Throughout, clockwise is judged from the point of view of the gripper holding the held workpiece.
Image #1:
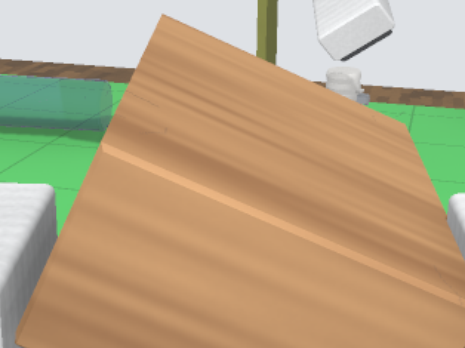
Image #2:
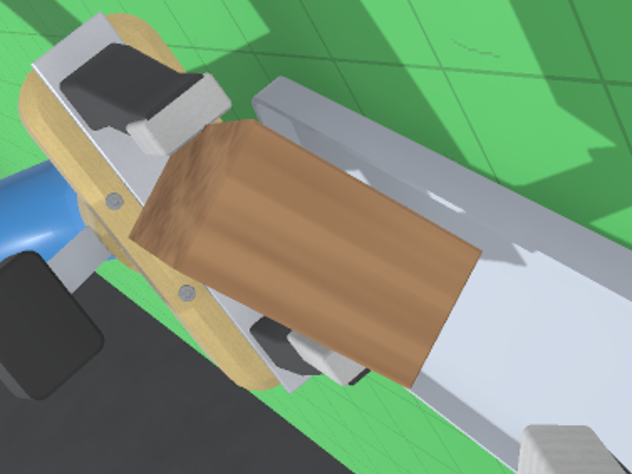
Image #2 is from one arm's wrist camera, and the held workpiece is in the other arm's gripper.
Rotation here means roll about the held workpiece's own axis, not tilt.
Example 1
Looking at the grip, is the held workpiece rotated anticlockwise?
no
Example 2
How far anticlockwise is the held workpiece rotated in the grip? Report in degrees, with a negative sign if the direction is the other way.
-24
